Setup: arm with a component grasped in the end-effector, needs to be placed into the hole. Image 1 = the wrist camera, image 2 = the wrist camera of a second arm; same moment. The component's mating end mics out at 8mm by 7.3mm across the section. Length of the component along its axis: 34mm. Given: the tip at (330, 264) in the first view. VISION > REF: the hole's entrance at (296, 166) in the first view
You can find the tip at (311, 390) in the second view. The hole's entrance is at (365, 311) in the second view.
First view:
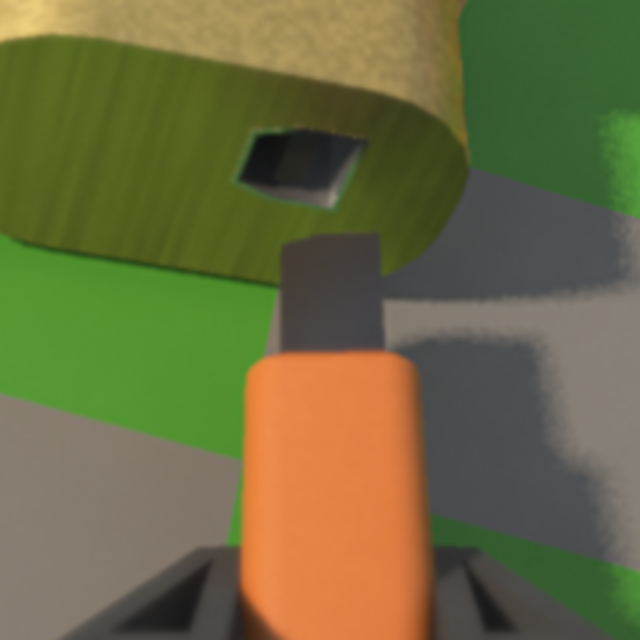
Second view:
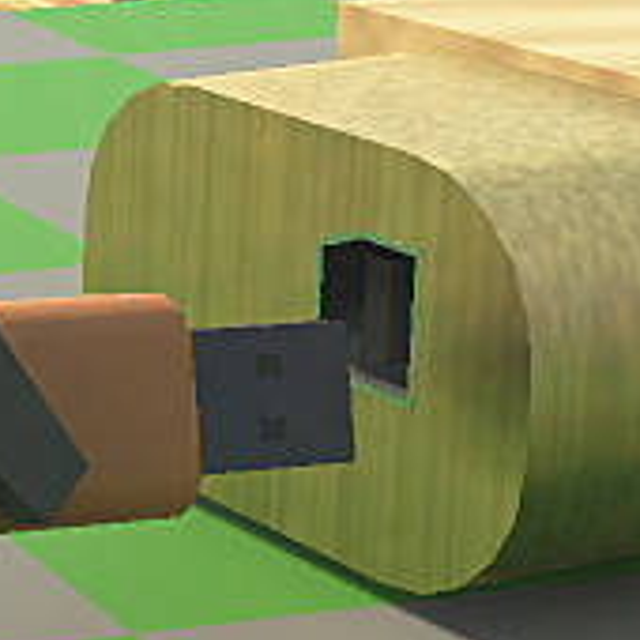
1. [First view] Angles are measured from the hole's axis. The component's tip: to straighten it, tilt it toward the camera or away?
Toward, by 4°.
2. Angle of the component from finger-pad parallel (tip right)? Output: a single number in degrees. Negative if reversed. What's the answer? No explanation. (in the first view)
-1
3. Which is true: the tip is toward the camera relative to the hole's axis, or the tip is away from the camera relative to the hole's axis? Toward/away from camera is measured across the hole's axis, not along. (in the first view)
away
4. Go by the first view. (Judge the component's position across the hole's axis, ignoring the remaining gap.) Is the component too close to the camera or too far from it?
Too far
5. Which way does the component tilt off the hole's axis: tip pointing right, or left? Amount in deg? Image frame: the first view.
1° left
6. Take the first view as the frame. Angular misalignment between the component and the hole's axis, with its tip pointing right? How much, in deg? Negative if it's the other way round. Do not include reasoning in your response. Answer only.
-1
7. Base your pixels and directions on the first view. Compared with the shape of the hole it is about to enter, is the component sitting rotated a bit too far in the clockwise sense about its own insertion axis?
No
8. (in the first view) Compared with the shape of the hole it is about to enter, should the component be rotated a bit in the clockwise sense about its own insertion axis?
Yes
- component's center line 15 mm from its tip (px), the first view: (333, 438)
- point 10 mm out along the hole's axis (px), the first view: (294, 276)
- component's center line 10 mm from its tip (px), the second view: (164, 402)
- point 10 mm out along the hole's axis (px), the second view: (222, 333)
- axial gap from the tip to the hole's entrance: 6.5 mm
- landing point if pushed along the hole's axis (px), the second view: (403, 375)
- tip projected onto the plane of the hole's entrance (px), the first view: (330, 195)
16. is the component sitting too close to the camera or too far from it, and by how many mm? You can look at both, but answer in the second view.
too close to the camera, 2.2 mm
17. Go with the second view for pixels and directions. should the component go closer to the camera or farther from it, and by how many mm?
farther from the camera, 2.2 mm
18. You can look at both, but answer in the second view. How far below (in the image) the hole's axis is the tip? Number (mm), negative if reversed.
4.0
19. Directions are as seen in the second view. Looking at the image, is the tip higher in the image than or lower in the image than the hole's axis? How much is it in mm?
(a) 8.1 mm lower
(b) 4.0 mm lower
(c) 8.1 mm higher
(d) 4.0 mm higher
b
